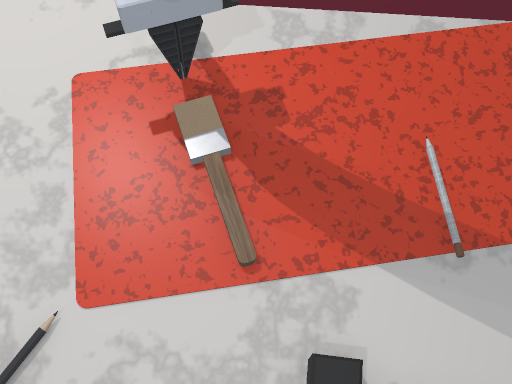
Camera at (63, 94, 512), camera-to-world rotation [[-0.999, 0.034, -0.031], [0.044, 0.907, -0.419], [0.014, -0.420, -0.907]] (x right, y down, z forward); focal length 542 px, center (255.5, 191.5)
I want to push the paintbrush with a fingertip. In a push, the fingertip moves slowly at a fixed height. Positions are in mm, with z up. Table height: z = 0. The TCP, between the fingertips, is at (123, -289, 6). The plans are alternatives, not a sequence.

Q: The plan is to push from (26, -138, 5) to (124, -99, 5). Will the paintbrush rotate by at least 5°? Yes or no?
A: Yes

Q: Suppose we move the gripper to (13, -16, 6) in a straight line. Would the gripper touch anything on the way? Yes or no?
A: Yes

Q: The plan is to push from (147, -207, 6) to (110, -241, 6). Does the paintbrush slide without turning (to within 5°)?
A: No.

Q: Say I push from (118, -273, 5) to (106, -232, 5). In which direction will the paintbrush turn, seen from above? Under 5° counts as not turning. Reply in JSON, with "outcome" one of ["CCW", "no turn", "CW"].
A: {"outcome": "no turn"}

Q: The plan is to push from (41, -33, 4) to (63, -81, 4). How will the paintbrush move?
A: It slides along with almost no turn.

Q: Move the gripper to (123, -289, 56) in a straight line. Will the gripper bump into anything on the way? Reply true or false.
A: false

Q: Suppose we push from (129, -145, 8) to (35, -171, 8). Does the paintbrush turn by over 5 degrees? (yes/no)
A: yes

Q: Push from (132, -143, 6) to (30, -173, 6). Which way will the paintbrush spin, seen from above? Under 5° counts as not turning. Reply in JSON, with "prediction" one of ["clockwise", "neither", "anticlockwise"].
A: {"prediction": "anticlockwise"}

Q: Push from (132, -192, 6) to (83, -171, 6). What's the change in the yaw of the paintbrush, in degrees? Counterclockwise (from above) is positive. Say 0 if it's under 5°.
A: 0

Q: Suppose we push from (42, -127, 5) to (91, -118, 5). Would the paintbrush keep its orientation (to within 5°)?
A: No
